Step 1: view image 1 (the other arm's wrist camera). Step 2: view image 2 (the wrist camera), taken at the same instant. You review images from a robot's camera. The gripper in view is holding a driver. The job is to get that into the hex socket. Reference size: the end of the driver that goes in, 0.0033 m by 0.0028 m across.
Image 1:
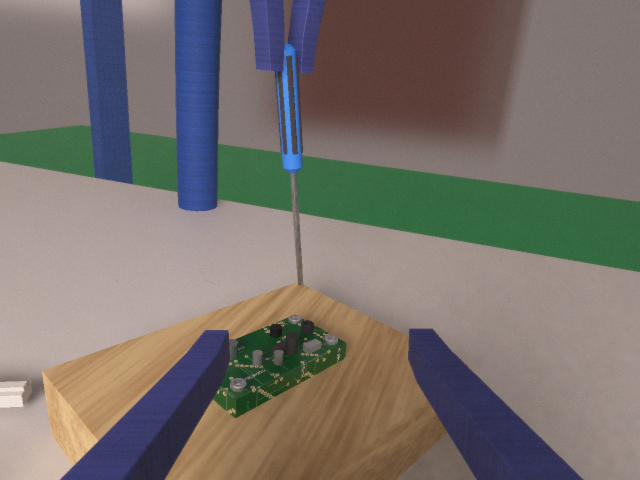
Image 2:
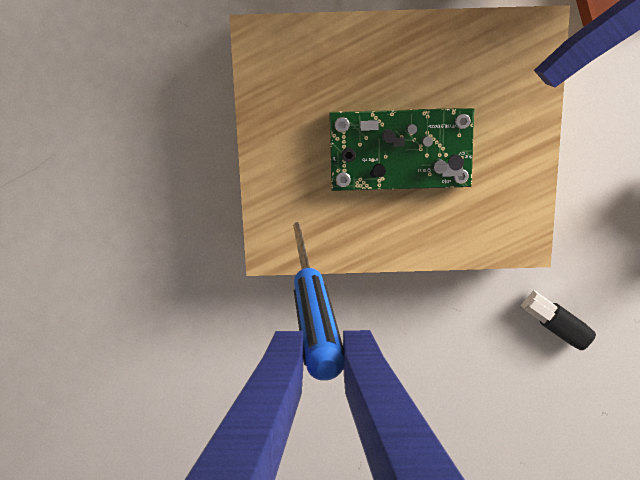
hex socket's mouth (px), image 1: [307, 322]
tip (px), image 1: [300, 284]
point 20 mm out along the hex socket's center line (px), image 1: [310, 285]
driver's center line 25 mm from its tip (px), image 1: [297, 243]
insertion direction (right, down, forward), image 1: [-0.07, 0.93, 0.35]
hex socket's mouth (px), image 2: [348, 155]
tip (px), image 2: [296, 225]
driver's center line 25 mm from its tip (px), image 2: [300, 242]
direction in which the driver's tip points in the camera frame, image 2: [-0.11, -0.31, 0.94]
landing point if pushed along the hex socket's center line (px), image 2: [296, 224]
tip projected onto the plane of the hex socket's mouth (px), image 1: [300, 287]

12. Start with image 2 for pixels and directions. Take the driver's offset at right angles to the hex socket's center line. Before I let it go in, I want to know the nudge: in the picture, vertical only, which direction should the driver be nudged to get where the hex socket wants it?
Up

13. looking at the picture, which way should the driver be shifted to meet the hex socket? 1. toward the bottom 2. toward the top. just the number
2

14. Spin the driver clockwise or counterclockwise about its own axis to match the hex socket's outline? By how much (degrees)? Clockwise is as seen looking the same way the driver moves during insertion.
Unclear from this view: probably between 18° clockwise and 15° counterclockwise. I'd look again from closer, or from another side.

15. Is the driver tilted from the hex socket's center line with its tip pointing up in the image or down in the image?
up

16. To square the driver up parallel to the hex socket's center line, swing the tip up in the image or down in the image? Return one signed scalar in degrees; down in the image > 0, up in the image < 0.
4
